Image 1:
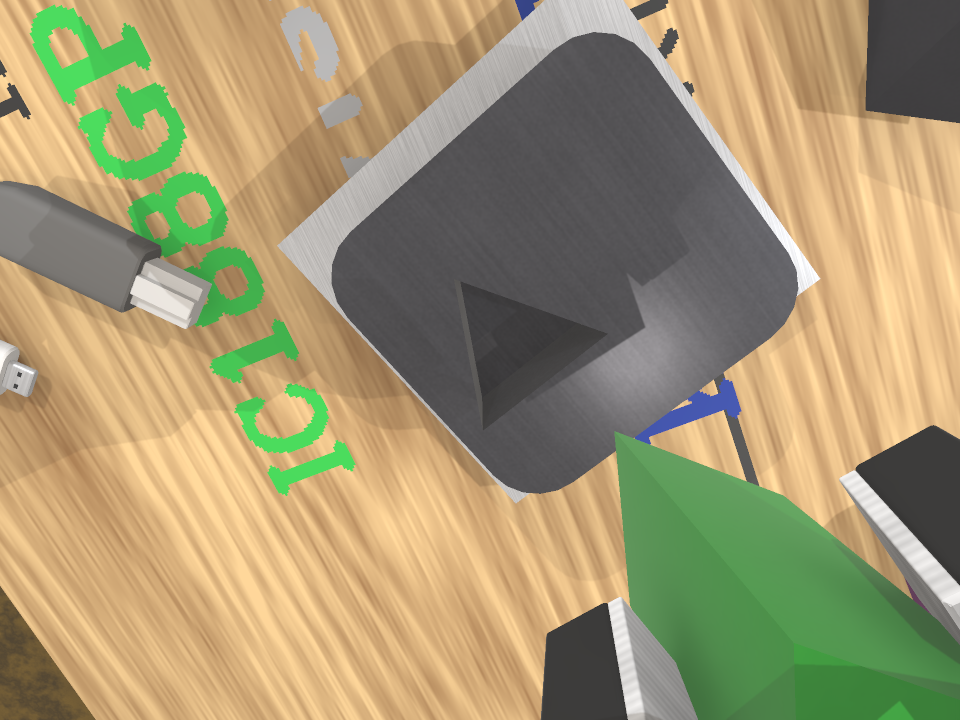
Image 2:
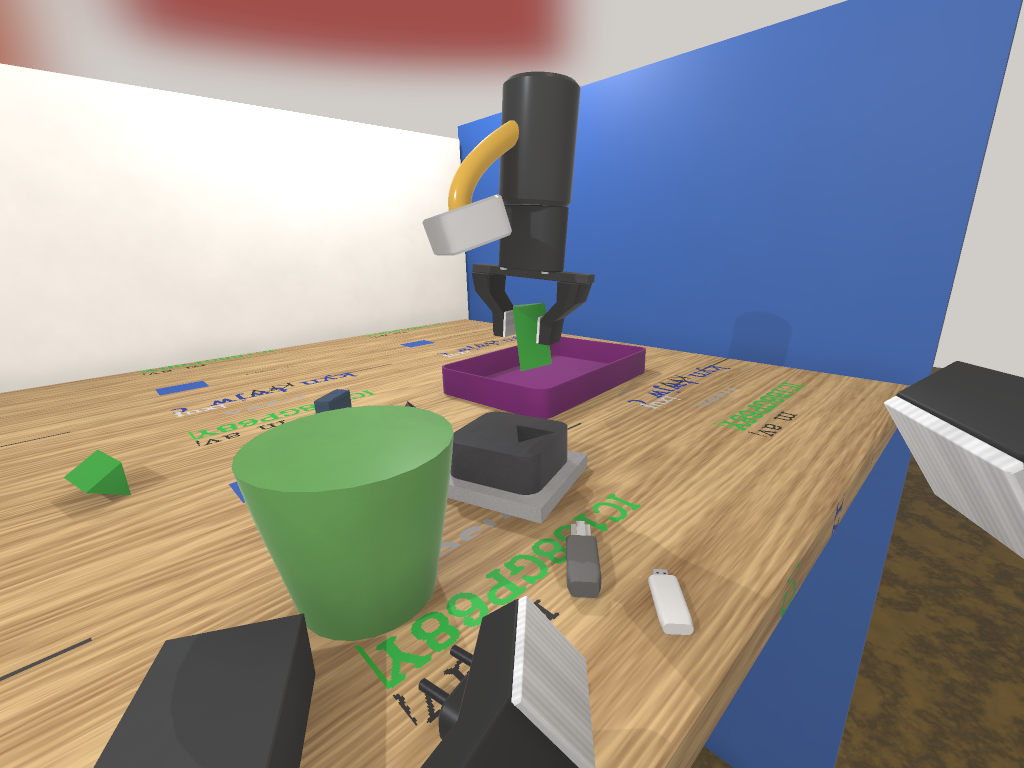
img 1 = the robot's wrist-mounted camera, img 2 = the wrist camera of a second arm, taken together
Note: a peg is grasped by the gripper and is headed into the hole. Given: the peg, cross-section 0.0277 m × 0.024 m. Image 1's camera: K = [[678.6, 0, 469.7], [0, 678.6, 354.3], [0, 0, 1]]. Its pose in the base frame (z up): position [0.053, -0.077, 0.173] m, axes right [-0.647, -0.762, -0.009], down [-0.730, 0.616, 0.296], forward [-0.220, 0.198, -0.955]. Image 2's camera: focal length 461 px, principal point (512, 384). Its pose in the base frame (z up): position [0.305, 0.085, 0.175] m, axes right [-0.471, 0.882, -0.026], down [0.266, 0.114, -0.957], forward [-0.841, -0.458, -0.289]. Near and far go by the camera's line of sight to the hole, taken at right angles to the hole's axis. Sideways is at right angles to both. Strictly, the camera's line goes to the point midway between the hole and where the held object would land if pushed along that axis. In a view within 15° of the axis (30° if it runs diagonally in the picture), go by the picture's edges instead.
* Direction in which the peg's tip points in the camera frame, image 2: [0.13, 0.96, 0.24]
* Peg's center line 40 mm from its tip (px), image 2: (524, 314)
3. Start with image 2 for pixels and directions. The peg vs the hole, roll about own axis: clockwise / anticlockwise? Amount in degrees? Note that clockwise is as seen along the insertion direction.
Clockwise, 3 degrees
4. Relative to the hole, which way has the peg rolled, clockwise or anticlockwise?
Clockwise
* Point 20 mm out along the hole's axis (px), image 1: (520, 382)
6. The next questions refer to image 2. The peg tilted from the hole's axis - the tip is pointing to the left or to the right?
Right
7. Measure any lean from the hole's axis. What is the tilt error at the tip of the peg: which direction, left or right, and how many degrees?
Right, 6°
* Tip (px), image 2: (531, 366)
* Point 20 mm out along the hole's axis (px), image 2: (529, 407)
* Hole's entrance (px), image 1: (514, 349)
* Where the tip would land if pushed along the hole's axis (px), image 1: (615, 399)
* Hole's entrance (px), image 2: (530, 433)
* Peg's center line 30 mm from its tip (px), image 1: (785, 644)
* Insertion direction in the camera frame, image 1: [0.01, -0.30, 0.96]
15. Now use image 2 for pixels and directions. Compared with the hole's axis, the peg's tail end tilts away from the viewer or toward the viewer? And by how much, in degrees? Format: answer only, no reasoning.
Away, 3 degrees
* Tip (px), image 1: (676, 512)
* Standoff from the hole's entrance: 0.0456 m
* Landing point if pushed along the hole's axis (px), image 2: (531, 421)
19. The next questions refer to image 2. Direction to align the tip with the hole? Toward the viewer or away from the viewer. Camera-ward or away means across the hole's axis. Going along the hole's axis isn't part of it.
Toward
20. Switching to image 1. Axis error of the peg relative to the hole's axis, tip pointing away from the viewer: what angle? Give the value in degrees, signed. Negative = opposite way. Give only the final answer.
2
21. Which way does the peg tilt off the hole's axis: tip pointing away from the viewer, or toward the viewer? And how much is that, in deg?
Away, 2 degrees
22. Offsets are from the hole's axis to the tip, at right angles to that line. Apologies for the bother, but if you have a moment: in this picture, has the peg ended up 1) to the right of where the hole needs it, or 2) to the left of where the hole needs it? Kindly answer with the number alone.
1
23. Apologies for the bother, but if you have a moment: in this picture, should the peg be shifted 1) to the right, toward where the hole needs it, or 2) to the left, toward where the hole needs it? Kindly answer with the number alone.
2
